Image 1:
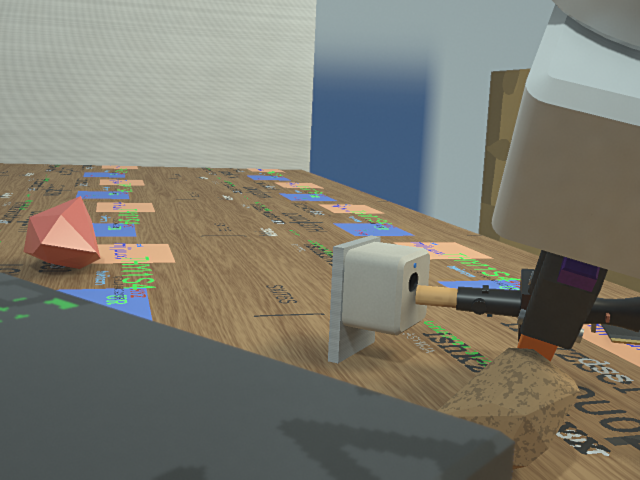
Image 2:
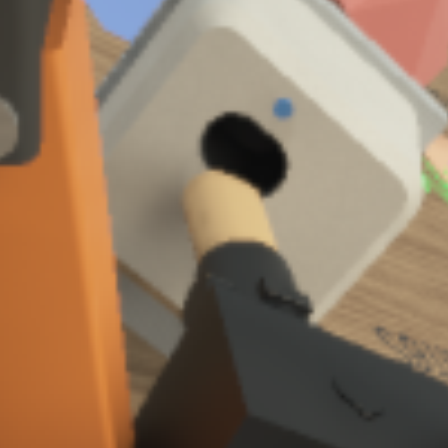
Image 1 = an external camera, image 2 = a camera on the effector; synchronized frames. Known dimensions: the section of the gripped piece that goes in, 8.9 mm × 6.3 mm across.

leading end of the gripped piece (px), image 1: (416, 294)
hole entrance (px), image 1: (413, 282)
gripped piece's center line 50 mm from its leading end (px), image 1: (554, 306)
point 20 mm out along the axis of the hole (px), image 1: (464, 290)
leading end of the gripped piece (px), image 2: (221, 202)
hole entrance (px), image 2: (243, 156)
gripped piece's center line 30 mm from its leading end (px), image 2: (269, 366)
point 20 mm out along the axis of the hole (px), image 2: (231, 226)
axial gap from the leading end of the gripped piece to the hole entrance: 1 mm
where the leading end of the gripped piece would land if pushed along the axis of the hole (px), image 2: (222, 198)
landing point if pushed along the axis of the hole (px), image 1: (413, 294)

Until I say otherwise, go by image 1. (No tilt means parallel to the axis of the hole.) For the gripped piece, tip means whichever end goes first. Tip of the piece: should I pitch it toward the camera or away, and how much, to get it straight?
Away, 15°

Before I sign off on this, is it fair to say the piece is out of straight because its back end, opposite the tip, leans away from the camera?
Yes

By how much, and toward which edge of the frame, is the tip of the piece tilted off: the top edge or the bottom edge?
4° toward the bottom edge

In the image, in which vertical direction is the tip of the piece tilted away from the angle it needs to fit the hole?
Down

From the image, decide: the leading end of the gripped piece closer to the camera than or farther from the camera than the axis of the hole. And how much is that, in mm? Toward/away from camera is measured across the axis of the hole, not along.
farther, 2 mm

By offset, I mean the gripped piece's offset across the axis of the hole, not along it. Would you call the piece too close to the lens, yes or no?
No

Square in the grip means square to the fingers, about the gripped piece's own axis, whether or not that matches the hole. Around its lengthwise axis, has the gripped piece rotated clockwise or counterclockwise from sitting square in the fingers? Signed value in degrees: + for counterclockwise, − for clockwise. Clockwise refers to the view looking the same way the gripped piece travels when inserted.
-31

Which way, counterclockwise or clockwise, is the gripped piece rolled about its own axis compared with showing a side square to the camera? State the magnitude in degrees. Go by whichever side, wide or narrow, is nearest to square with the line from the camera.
counterclockwise, 24°

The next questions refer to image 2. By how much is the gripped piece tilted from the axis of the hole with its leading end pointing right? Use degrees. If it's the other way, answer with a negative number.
-14

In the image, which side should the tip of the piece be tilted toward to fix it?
Right
